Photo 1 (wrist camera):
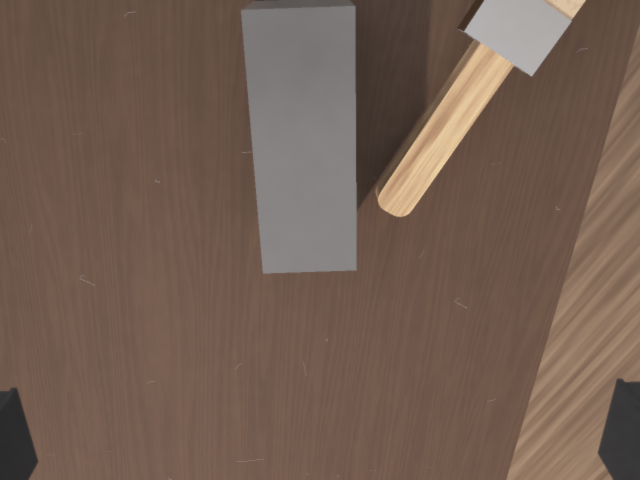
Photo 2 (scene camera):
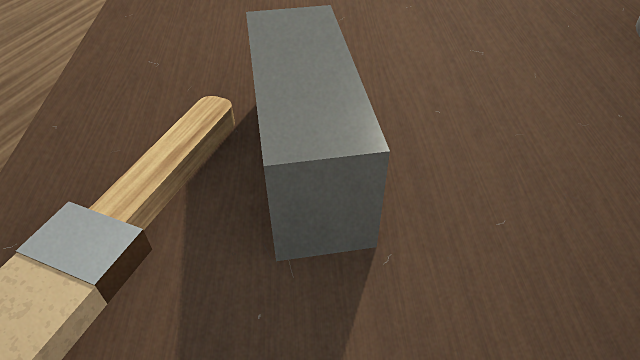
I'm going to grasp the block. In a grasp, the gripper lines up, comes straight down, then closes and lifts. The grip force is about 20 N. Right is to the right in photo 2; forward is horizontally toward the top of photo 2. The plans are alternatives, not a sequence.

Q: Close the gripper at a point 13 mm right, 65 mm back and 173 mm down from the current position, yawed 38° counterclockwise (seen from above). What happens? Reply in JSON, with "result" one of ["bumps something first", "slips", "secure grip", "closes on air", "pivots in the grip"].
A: {"result": "slips"}

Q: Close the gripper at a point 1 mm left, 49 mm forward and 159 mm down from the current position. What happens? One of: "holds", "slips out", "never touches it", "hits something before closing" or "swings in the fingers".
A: holds

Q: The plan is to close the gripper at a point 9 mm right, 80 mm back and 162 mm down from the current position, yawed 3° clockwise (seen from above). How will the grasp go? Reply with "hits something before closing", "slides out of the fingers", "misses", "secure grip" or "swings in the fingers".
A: misses

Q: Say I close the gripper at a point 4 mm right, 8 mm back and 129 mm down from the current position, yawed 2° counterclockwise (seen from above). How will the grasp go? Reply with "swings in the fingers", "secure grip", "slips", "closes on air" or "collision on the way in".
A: closes on air

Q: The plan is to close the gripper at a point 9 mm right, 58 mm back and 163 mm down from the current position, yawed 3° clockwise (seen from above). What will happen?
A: It's held firmly, and lifts cleanly.

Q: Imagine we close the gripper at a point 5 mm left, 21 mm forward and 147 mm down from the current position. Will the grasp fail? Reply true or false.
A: false

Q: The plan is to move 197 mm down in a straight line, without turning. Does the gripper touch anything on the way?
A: Yes.

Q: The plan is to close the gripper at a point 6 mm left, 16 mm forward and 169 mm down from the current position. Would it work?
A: Yes.

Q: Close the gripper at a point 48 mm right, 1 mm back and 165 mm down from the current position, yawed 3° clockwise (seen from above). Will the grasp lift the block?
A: No.

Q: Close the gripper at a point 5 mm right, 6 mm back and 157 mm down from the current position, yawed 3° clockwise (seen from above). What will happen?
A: It's held firmly, and lifts cleanly.

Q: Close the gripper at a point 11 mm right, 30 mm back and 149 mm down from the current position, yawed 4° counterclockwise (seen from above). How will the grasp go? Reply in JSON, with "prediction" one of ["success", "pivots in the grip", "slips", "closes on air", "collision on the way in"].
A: {"prediction": "success"}
